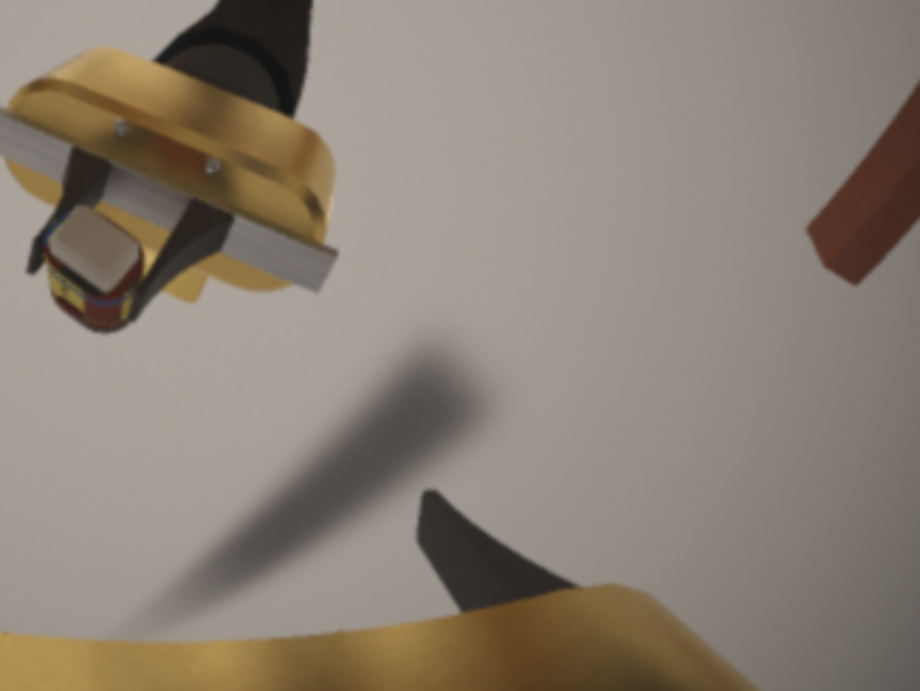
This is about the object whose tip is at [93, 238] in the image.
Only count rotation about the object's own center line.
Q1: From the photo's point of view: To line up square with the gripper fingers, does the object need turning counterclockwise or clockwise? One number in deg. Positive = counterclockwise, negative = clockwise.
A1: 12
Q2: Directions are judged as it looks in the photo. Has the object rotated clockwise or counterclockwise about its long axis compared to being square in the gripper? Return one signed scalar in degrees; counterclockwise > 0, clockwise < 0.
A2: -12
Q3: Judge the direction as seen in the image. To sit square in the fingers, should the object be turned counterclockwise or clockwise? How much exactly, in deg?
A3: 12° counterclockwise
